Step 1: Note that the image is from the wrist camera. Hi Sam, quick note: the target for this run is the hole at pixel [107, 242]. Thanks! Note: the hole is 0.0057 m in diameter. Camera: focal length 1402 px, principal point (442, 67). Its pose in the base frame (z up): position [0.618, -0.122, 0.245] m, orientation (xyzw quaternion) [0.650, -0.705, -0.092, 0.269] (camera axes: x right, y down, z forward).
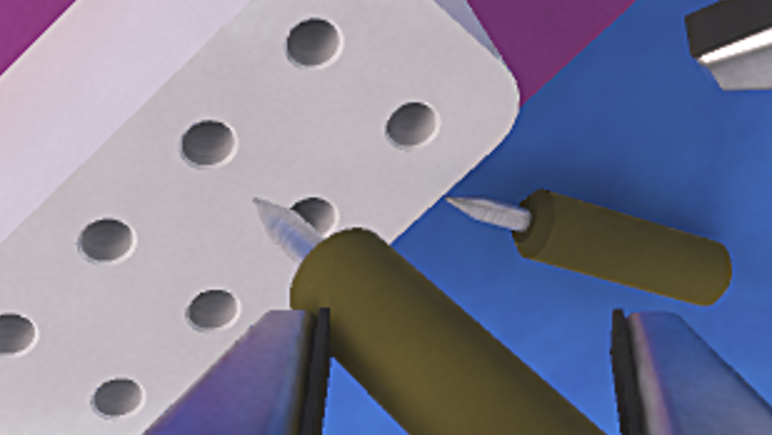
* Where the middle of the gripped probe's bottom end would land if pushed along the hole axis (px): (244, 158)
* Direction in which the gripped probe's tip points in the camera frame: [-0.59, -0.40, 0.70]
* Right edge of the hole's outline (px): (133, 237)
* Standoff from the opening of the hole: 8 mm
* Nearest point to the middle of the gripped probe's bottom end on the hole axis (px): (111, 287)
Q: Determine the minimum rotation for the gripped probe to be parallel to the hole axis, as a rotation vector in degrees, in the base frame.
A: [-21, 0, 0]
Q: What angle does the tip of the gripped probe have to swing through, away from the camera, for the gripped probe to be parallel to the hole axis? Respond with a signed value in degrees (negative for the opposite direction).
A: 1
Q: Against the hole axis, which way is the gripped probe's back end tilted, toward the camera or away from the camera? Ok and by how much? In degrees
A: 1° away
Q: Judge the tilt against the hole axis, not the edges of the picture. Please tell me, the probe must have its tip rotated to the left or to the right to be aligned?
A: To the right.
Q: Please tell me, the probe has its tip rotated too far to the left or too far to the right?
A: Too far to the left.
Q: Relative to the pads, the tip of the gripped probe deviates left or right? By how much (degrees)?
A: 37° left
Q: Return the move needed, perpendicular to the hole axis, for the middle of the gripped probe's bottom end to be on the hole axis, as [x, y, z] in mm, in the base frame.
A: [-8.2, 15.8, 0.0]
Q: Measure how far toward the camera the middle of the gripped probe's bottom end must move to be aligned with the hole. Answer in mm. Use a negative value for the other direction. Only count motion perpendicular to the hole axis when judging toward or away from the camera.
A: -8
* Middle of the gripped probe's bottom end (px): (255, 199)
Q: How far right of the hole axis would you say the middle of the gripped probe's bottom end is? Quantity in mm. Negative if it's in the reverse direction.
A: 16
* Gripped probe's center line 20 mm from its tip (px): (359, 298)
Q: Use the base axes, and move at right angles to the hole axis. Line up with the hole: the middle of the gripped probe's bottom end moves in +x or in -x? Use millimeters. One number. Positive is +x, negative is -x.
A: -8
